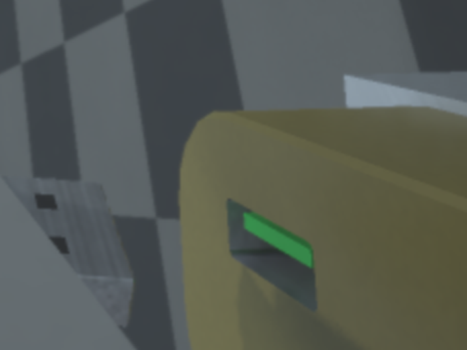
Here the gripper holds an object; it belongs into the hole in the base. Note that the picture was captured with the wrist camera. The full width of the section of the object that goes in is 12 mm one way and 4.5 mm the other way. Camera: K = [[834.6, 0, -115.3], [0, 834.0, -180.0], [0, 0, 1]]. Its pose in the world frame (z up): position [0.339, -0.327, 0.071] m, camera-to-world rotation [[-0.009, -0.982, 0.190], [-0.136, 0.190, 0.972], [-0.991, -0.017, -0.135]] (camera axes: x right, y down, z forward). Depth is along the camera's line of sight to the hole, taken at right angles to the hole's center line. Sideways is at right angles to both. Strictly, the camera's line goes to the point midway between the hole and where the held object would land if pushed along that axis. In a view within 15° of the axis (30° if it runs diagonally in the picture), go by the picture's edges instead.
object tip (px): (114, 249)
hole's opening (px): (267, 250)
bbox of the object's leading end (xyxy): [95, 181, 136, 328]
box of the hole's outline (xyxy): [226, 196, 318, 315]
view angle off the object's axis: 74.9°
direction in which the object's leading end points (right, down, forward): [1.00, 0.07, -0.01]
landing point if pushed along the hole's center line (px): (252, 241)
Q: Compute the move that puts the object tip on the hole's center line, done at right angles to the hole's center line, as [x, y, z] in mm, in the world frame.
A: [0.0, -2.2, 0.0]
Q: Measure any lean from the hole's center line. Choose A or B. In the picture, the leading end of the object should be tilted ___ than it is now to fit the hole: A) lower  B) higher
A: B
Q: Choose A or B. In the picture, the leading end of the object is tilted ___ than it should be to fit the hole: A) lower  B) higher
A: A
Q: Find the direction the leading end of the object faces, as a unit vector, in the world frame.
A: [-0.07, -0.13, -0.99]
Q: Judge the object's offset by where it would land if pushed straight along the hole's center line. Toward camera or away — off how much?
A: 2.1 mm away from the camera.
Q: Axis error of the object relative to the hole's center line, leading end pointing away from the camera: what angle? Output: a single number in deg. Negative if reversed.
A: -5.8
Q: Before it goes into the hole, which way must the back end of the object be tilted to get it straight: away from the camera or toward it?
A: The back end must be tilted 5.8° toward the camera.
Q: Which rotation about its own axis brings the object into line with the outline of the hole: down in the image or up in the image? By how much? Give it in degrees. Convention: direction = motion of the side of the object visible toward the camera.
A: 22.3° up
